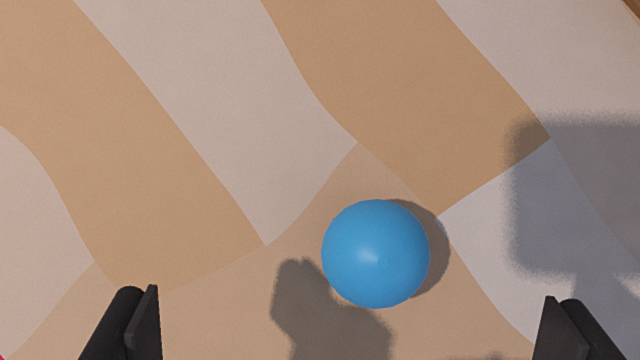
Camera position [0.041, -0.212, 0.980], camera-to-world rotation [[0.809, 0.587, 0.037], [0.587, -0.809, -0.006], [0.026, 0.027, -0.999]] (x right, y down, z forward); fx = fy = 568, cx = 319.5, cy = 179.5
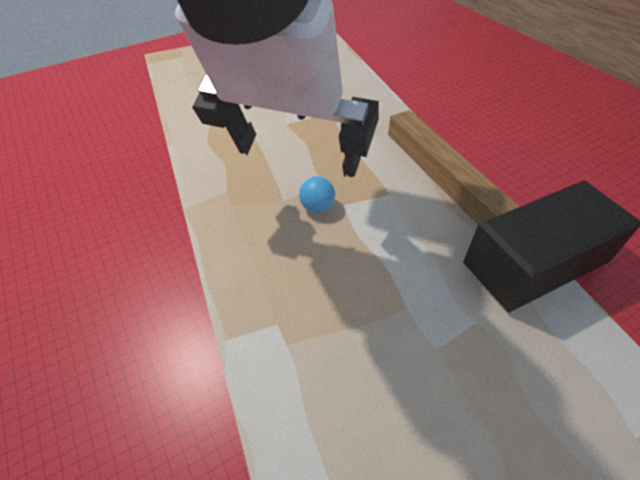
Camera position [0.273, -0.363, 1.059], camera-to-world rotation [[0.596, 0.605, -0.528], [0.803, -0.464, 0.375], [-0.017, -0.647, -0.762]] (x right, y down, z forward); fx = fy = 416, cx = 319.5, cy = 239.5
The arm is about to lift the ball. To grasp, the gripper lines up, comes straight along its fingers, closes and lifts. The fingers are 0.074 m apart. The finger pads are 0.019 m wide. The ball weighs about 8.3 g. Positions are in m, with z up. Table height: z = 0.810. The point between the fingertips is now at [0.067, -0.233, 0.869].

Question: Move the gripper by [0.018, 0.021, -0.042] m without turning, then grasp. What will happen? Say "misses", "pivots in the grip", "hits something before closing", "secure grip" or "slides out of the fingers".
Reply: secure grip
